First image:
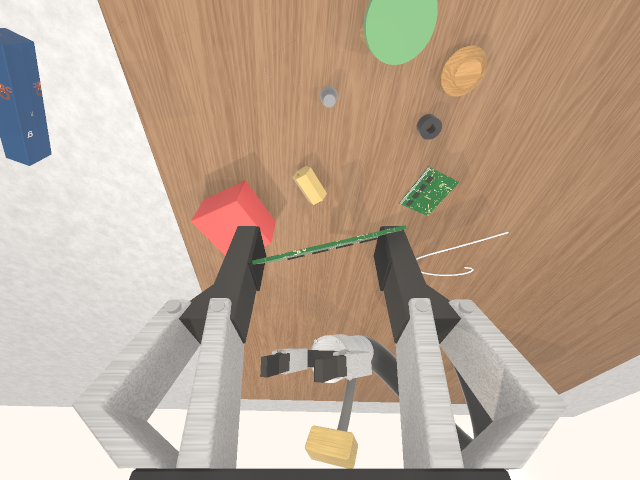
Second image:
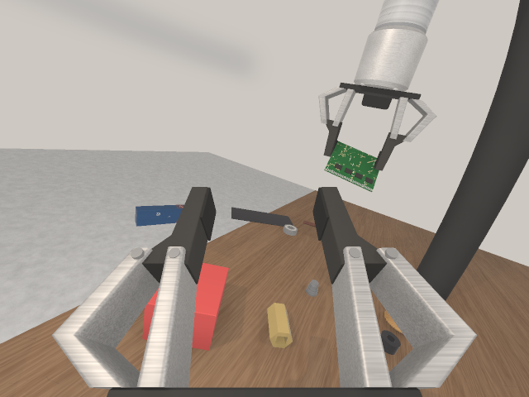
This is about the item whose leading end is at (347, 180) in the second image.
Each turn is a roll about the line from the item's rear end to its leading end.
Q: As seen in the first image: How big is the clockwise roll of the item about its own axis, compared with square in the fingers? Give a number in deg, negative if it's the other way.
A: -13
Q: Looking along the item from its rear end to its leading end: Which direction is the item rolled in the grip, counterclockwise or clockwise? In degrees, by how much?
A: 13° counterclockwise
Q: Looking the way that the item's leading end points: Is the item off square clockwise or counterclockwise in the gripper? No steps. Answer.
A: Counterclockwise
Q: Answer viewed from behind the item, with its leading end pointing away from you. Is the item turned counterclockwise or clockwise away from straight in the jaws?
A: Counterclockwise
